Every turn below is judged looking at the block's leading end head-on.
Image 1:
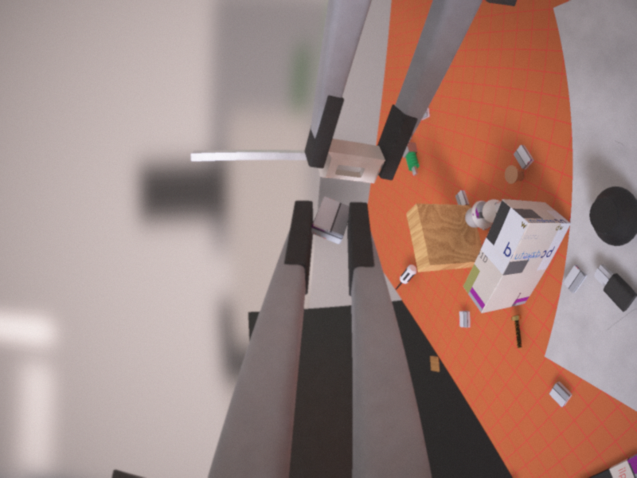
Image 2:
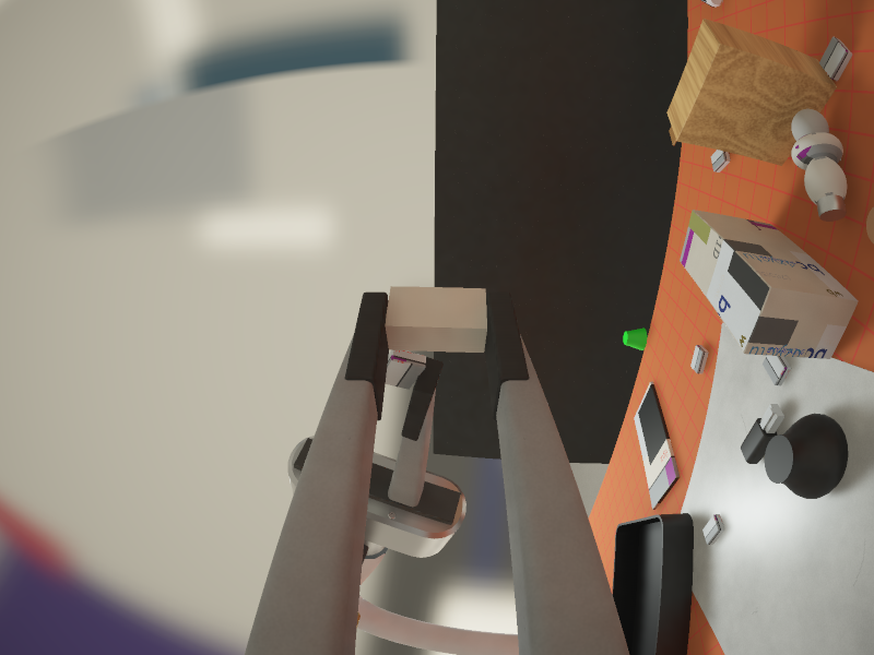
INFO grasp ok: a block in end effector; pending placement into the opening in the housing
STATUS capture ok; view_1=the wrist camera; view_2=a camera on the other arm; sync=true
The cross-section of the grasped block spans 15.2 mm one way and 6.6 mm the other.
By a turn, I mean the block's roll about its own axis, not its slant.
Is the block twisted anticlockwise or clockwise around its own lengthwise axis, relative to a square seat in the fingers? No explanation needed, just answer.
anticlockwise
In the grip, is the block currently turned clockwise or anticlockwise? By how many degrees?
anticlockwise, 15°
